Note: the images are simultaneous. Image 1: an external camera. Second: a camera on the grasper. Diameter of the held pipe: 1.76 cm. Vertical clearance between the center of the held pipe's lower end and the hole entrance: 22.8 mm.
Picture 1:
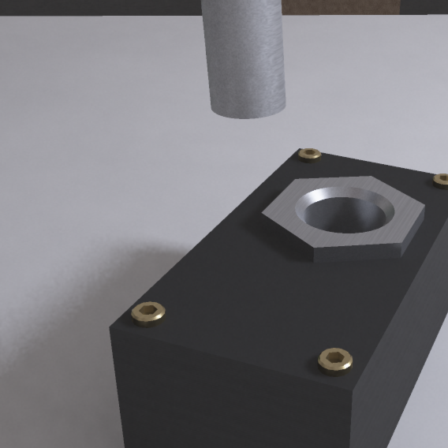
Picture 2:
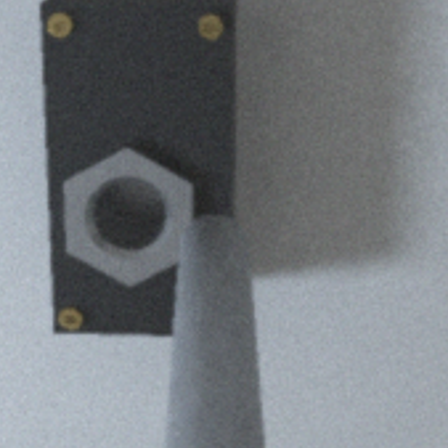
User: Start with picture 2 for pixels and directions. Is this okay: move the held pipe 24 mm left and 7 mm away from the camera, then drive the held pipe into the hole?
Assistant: Not yet. Swing the held pipe's back end 3 degrees left, pivoting on its leading end. Then make that move, and slide it straight in.
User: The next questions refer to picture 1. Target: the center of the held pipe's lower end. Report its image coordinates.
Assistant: (248, 105)
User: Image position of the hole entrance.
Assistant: (345, 208)
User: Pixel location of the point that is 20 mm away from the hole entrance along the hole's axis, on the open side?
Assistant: (348, 132)
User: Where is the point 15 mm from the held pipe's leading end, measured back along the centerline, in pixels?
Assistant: (244, 42)
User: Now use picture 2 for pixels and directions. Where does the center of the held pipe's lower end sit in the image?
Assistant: (214, 246)
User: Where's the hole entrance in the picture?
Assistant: (128, 218)
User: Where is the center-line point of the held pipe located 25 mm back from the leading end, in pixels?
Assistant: (214, 286)
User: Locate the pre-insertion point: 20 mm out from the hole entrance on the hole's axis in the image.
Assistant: (119, 245)
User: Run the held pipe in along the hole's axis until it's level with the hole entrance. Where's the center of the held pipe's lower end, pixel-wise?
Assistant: (218, 215)
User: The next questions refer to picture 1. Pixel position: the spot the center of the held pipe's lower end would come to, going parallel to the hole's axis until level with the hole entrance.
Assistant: (250, 192)
